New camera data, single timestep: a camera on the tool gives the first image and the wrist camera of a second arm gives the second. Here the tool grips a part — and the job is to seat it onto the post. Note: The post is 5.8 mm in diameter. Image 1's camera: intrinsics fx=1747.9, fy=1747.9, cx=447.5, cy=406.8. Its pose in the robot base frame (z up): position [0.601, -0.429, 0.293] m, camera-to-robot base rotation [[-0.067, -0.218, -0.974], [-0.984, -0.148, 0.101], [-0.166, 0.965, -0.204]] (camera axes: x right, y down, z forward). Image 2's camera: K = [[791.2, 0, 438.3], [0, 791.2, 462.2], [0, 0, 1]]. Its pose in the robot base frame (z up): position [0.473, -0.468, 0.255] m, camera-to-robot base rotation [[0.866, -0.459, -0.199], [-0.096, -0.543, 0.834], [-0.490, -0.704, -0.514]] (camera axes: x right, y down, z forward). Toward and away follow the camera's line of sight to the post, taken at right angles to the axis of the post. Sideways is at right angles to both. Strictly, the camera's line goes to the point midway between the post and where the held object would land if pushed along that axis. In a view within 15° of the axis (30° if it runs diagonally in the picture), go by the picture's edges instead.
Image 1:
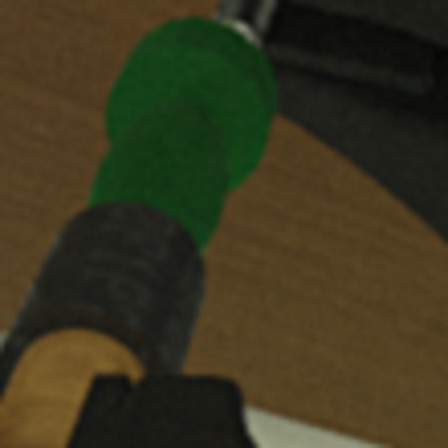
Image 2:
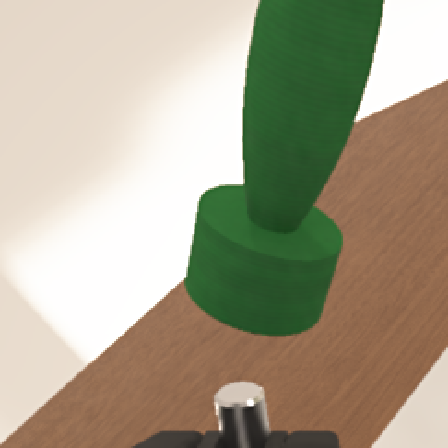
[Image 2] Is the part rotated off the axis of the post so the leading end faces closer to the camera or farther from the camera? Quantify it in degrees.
Farther, 11 degrees
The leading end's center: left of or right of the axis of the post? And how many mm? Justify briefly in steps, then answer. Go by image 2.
Leading end at [254, 297], post at [238, 392]
Gap along the axis ≈ 11.7 mm
Pushed straight on, it lands at [267, 390]
Its miss has a component of 28.8 px right
Scale that way ≈ 8.72 px/mm
Offset = 28.8 / 8.72 = 3.3 mm
=> Right, 3.3 mm
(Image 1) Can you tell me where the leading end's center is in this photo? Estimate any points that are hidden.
[199, 92]
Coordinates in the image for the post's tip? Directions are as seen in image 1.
[231, 46]
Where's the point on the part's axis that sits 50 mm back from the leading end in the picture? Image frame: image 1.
[106, 326]
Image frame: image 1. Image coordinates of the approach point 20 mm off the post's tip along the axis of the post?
[182, 175]
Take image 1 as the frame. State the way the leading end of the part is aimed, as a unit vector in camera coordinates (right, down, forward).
[0.01, -0.49, 0.87]
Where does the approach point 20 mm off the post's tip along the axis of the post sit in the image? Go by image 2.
[210, 222]
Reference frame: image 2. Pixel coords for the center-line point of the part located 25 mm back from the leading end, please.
[310, 62]
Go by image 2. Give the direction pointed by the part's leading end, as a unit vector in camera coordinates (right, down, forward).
[-0.34, 0.71, 0.61]
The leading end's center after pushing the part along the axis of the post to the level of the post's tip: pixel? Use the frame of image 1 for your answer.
[228, 19]
